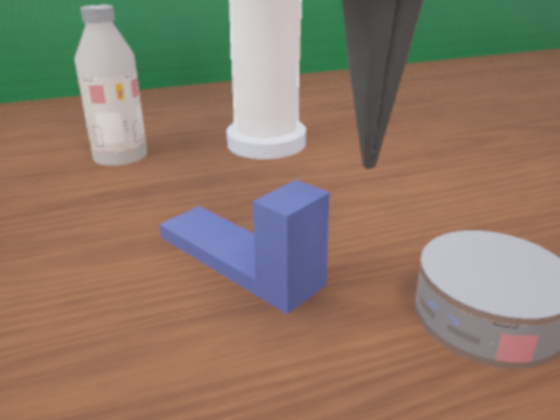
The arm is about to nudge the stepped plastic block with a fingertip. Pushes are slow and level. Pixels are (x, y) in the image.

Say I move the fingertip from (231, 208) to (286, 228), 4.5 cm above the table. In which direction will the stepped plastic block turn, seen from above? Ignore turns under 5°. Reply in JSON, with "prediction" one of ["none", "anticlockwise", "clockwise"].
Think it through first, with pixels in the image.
In the image, it goes mostly right.
The center of mass is at (261, 245). Projected to the push's height, it's at (260, 218).
The push's line passes through the center of mass.
Pushing right, through the center of mass, slides it with almost no turn.
Answer: {"prediction": "none"}
